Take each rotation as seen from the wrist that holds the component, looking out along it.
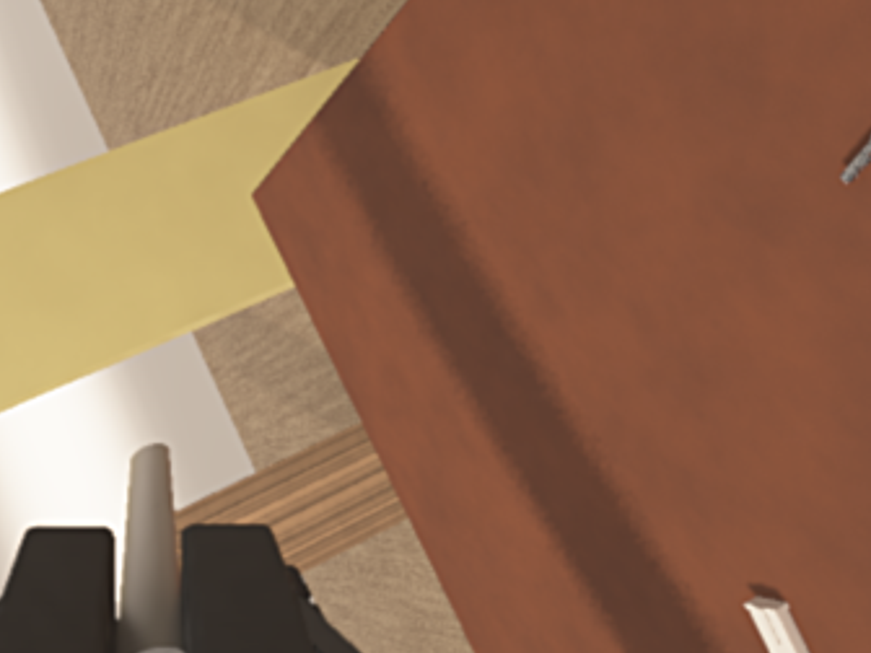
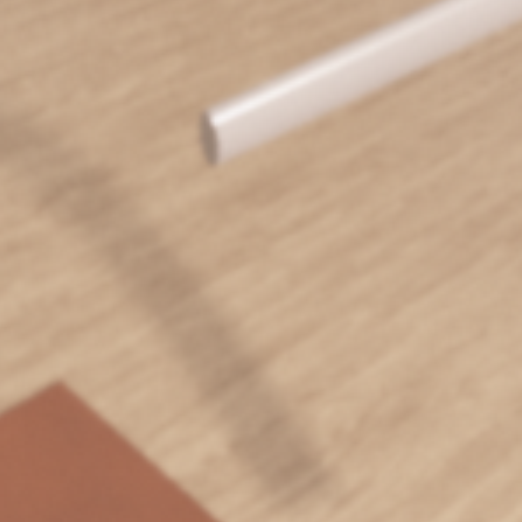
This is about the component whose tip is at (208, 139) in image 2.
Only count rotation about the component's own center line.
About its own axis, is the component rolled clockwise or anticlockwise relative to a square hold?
Anticlockwise

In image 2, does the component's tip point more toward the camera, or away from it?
Toward

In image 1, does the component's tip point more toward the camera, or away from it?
Away
